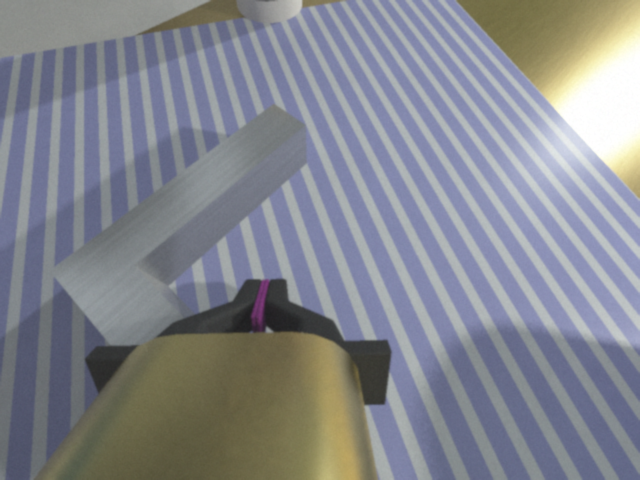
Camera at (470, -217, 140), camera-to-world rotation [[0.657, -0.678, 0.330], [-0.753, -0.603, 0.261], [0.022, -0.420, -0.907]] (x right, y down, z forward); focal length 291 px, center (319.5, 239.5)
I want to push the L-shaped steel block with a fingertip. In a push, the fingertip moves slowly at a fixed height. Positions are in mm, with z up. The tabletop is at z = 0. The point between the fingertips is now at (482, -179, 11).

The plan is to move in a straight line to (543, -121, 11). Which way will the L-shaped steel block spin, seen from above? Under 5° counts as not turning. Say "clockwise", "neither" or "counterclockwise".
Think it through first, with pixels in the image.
The push goes from (266, 292) to (272, 147).
In the image, it goes mostly up.
The center of mass is at (196, 227). Projected to the push's height, it's at (199, 231).
The push's line passes right of the center of mass.
Pushing up, right of the center of mass, turns it counterclockwise.
Answer: counterclockwise
